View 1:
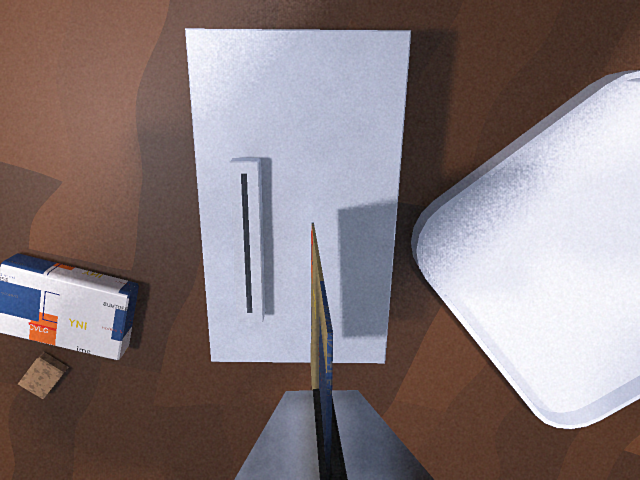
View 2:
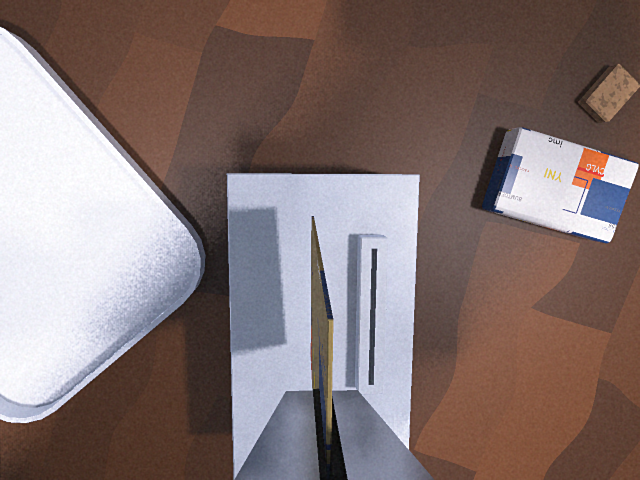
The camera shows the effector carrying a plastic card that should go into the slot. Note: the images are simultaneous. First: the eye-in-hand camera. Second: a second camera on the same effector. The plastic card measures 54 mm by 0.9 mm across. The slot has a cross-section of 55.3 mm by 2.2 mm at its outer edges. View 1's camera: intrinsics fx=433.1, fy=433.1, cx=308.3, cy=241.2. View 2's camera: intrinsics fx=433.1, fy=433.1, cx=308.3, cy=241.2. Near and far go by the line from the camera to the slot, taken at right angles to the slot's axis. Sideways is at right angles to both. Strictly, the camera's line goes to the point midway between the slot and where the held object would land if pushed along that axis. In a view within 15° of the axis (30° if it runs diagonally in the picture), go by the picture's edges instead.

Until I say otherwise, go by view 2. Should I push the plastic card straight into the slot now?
Not yet. Swing the plastic card's rear end 4° right and 5° towards the camera, pivoting on its leading end. Move the plastic card 16 mm right and 23 mm away from the camera. Then push it straight in.
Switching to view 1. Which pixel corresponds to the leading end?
[312, 296]
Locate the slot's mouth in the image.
[246, 247]
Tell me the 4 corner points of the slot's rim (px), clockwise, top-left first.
[240, 174], [246, 174], [252, 312], [246, 312]
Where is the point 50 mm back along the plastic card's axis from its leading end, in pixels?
[318, 369]
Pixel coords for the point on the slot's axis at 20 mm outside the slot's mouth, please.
[238, 268]
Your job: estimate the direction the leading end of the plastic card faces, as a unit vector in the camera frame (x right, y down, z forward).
[-0.02, -0.24, 0.97]
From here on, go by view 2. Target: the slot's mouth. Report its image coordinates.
[372, 318]
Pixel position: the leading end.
[312, 290]
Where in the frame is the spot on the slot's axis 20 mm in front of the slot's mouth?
[384, 336]
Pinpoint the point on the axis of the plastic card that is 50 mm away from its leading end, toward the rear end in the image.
[318, 361]
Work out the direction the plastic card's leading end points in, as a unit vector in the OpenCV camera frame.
[-0.02, -0.24, 0.97]
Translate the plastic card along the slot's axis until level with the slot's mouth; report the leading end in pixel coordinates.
[310, 282]
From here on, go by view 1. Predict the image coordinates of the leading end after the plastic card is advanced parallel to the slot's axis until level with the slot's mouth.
[312, 282]
